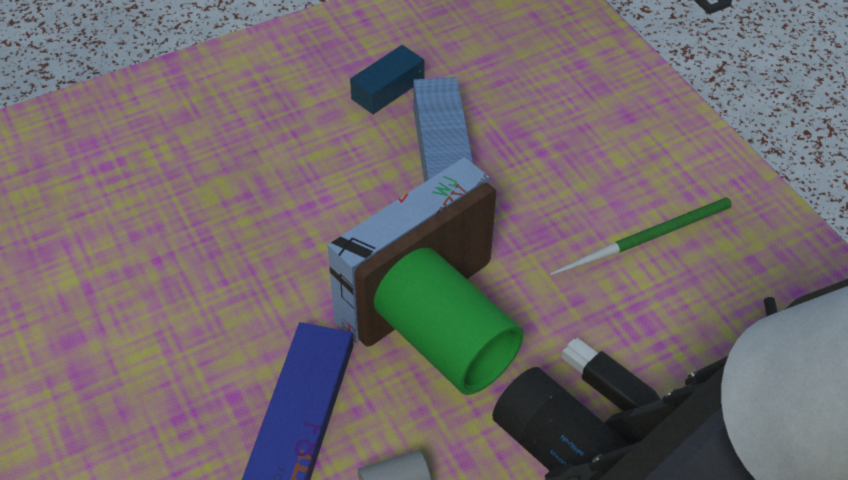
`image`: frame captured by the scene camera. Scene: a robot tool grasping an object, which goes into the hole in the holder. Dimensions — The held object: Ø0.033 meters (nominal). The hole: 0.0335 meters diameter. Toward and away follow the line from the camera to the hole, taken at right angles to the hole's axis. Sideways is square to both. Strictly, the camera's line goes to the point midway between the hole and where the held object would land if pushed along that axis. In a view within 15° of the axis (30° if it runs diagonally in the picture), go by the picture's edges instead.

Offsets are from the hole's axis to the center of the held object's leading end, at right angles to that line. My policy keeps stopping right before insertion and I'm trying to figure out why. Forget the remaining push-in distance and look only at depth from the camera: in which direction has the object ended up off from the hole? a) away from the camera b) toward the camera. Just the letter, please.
b

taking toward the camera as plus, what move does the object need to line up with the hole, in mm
-6.0 mm

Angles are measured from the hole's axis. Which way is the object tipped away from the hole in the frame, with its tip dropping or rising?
dropping

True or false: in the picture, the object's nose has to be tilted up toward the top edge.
True

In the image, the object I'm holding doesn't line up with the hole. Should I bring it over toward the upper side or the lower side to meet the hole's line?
upper

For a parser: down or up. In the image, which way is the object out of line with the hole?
down
